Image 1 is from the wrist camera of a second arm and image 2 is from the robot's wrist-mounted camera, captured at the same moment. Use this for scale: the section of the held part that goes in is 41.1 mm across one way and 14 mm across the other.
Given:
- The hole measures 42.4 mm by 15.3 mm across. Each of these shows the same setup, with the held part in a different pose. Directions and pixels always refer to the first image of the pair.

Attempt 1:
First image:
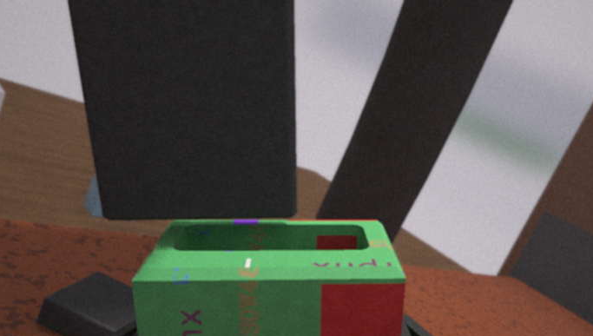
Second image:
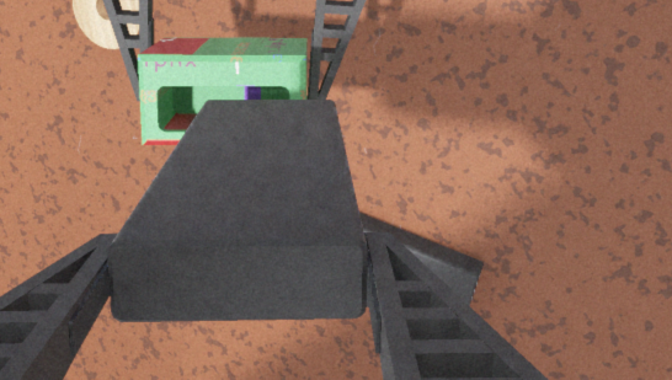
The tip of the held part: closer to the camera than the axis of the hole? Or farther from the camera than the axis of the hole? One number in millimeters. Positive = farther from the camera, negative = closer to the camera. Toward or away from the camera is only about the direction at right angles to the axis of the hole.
4
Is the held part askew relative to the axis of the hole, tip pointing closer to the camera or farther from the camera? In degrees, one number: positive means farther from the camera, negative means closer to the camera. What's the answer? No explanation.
1
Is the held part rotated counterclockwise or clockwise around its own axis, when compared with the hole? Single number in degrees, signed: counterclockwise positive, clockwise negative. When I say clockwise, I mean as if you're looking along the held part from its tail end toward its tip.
0
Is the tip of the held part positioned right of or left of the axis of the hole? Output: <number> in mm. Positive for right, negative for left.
-15
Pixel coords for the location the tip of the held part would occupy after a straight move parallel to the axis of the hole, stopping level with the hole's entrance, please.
(207, 233)
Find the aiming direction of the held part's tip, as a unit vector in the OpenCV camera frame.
[-0.02, 0.94, 0.35]

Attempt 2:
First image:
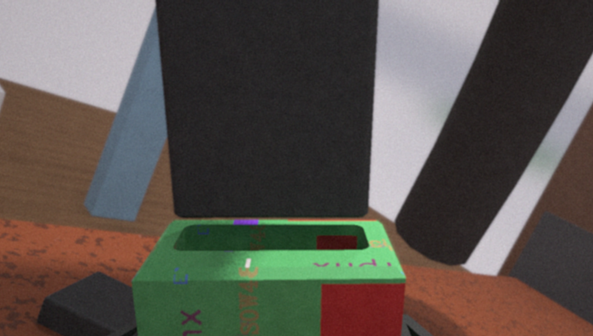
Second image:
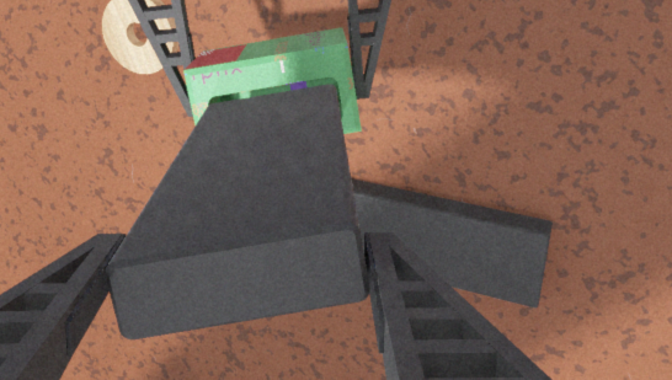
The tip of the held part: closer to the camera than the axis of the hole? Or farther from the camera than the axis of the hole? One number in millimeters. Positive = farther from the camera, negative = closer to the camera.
0
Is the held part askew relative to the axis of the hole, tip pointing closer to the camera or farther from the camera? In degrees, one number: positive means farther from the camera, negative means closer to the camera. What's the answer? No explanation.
0
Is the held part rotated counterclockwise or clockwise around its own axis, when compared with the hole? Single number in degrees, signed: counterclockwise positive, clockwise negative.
0
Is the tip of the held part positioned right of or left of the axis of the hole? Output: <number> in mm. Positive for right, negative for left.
0
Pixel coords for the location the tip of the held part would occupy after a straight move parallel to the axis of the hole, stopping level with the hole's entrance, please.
(274, 236)
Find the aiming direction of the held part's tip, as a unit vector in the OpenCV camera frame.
[-0.03, 0.94, 0.33]

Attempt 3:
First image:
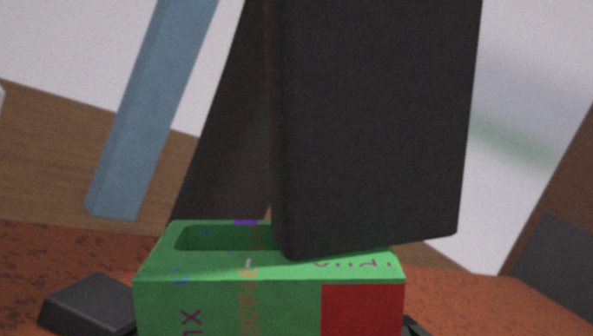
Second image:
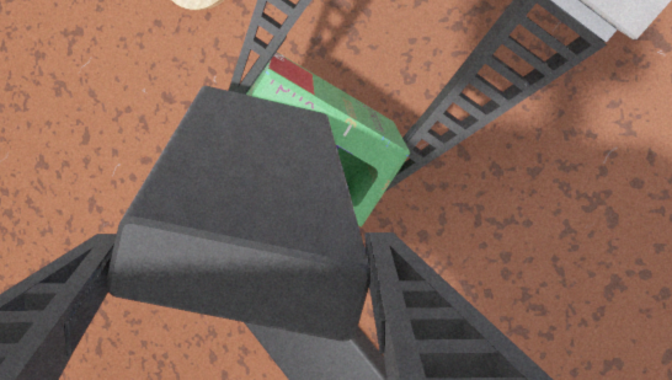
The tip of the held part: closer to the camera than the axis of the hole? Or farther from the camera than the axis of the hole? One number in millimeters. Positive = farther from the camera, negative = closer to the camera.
-1
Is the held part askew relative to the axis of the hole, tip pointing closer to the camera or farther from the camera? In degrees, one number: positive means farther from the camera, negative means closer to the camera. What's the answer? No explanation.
1
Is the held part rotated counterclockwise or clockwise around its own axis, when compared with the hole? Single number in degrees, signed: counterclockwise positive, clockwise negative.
17
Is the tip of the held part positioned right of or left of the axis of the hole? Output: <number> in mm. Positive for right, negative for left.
21
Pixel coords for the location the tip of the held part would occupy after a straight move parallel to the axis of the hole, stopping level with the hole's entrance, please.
(365, 240)
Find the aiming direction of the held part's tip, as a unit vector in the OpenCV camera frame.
[-0.02, 0.93, 0.36]

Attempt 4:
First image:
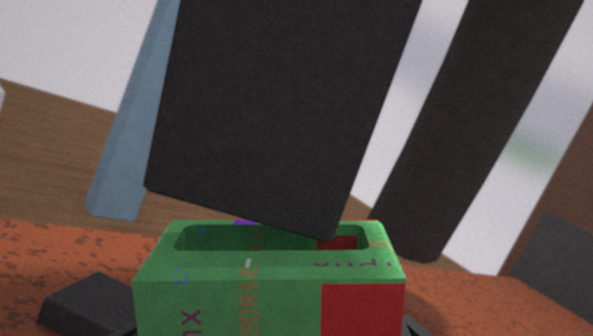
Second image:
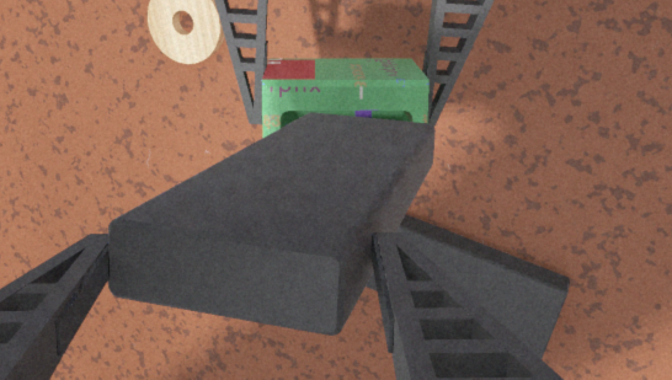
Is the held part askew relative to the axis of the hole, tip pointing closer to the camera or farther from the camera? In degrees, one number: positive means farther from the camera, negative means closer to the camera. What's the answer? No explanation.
6
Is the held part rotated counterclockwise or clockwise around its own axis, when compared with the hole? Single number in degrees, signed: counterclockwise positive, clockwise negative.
-2
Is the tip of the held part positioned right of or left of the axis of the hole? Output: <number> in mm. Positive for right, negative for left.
-7
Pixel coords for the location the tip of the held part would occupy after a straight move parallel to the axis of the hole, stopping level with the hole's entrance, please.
(244, 237)
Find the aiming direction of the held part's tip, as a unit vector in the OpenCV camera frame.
[-0.32, 0.87, 0.36]

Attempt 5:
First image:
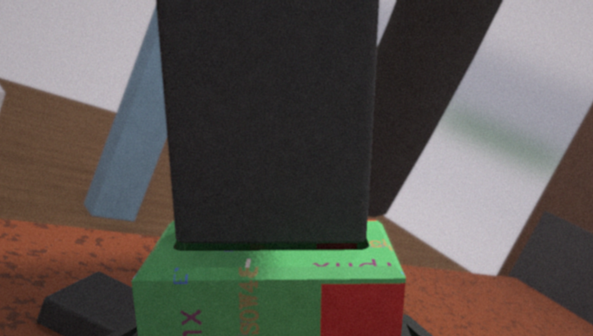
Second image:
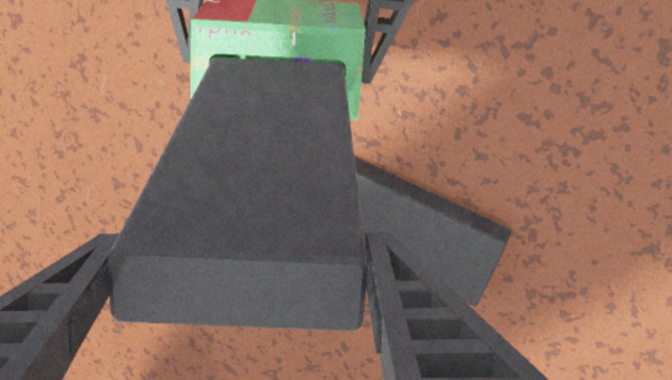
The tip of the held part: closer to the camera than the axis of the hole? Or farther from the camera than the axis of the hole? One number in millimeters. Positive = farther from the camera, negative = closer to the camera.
0
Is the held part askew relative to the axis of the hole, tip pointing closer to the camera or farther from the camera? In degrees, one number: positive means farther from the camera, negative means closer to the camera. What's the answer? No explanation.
0
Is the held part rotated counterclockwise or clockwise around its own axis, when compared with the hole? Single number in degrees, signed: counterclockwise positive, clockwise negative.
0
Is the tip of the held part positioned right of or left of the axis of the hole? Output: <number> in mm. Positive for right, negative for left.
0
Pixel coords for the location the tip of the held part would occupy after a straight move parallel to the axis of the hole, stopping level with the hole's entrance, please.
(273, 236)
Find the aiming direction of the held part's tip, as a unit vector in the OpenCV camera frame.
[-0.03, 0.94, 0.33]
